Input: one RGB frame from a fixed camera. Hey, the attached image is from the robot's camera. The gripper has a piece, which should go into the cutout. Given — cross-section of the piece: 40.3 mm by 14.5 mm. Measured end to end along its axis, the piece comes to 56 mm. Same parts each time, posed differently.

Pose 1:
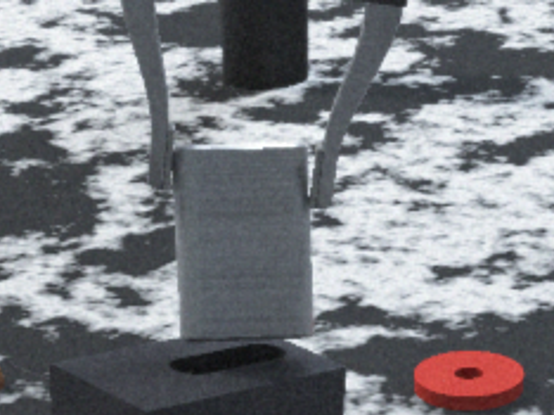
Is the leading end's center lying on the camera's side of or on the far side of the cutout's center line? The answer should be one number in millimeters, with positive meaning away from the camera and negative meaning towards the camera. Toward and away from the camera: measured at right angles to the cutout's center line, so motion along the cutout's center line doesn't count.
-2
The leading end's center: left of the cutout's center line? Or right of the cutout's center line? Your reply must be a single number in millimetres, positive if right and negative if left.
+6
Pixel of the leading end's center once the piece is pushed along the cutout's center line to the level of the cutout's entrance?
[247, 361]

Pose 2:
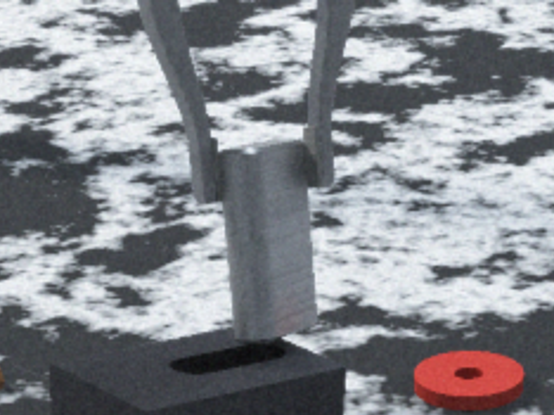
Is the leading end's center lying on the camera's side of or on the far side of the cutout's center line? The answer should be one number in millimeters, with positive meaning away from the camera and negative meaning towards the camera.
+15
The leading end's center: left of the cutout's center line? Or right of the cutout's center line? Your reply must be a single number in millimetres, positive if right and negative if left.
+14
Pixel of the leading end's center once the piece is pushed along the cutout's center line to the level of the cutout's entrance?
[276, 345]

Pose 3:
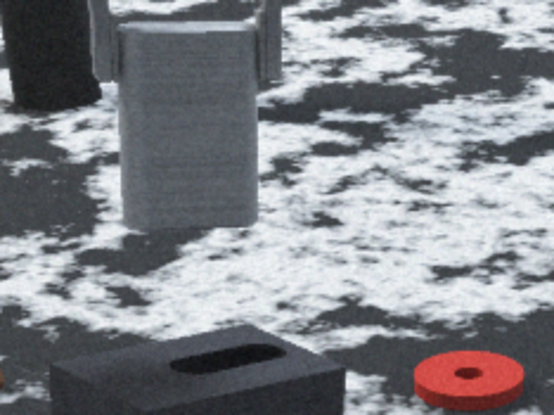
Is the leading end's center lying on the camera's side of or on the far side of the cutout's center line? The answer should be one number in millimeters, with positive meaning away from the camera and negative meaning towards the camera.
+2
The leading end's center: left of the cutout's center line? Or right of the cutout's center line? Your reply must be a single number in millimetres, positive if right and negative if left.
-13
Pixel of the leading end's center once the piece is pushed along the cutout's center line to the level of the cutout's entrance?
[187, 354]

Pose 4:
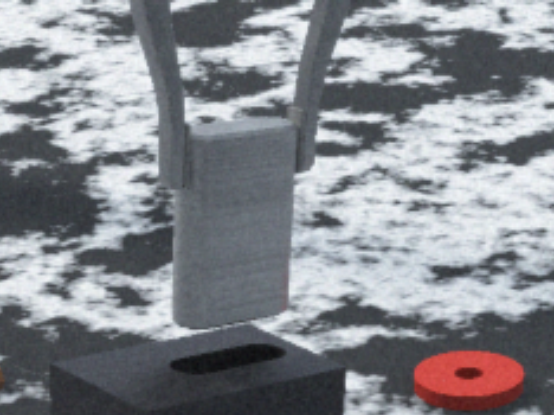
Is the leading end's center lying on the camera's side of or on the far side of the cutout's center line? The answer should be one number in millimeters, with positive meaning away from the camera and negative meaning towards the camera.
0
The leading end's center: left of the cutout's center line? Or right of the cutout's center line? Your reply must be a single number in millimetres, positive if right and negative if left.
0
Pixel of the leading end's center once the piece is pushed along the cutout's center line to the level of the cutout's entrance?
[228, 358]

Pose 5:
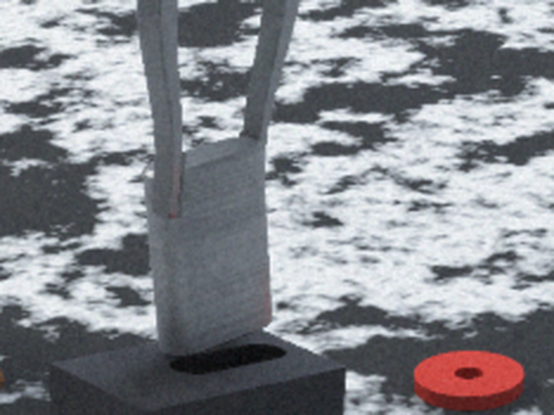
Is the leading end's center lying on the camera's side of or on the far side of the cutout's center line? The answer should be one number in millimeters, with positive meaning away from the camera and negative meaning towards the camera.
+5
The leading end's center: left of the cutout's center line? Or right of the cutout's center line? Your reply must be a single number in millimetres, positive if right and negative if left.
-4
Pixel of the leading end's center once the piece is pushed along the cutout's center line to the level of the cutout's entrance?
[216, 352]

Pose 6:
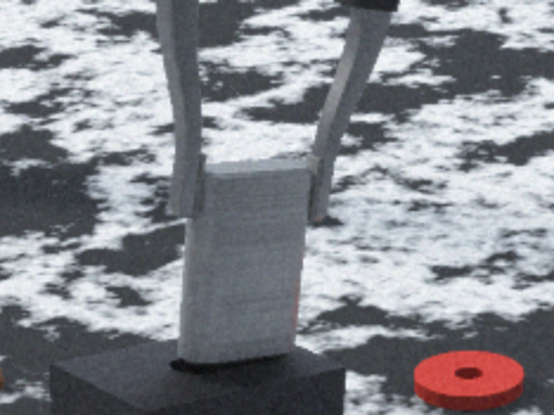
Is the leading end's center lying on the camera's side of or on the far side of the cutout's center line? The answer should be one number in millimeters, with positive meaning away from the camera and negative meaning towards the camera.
-4
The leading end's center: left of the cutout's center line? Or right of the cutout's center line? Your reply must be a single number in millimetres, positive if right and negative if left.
+2
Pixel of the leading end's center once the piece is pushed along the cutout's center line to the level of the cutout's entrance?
[236, 362]

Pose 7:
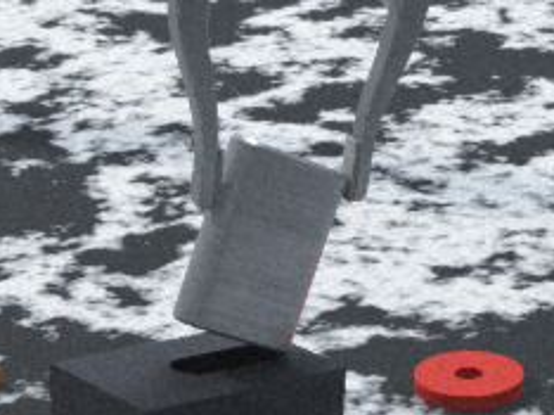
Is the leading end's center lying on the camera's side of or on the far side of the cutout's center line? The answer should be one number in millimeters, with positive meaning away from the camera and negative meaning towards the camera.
0
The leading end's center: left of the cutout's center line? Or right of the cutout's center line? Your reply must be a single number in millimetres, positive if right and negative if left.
0
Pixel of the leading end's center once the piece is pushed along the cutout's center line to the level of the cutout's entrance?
[228, 358]

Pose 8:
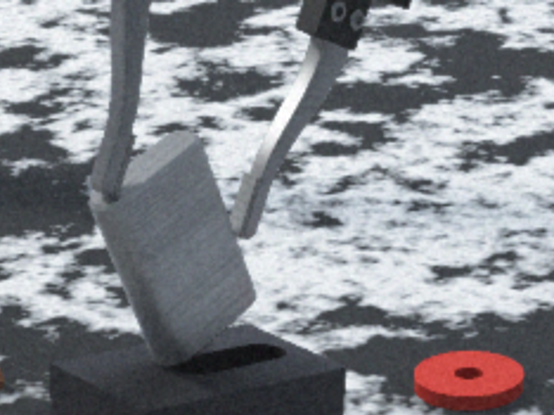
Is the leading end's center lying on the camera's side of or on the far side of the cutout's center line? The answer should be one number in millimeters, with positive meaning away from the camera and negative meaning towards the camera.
+2
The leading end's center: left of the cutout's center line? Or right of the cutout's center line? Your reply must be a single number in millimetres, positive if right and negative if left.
-7
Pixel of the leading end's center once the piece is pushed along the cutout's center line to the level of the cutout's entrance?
[205, 355]
